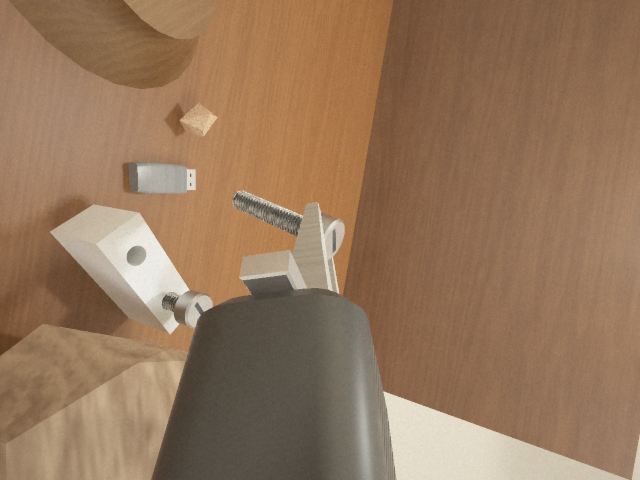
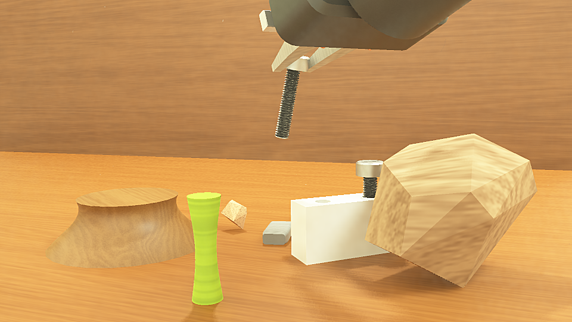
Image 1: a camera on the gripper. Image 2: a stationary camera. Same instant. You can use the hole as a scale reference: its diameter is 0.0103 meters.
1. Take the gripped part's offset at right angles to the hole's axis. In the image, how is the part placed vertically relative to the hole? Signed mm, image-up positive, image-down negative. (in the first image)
+37.1 mm
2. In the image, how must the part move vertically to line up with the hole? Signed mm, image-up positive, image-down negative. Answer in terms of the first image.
-37.1 mm
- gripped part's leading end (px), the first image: (239, 199)
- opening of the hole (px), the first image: (136, 255)
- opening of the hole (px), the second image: (322, 201)
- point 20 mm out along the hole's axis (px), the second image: (322, 170)
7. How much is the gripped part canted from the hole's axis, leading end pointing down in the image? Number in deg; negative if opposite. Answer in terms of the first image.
-13
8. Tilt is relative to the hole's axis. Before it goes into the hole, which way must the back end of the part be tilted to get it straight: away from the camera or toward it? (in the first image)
The back end must be tilted 2° away from the camera.
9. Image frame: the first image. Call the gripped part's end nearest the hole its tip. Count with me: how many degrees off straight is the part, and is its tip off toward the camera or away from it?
2 degrees, away from the camera.
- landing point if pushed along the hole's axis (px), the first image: (183, 192)
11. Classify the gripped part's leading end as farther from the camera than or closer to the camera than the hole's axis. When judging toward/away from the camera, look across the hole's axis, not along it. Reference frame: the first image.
farther
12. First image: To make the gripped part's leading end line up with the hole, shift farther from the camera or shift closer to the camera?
closer
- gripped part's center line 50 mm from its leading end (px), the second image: (294, 65)
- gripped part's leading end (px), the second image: (281, 137)
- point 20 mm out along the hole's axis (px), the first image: (165, 263)
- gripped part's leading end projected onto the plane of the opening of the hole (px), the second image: (282, 192)
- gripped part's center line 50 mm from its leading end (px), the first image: (320, 235)
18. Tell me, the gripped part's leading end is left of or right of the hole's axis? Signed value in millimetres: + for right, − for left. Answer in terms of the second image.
-27.0
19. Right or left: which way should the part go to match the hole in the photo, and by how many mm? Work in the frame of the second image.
Right, 27.0 mm
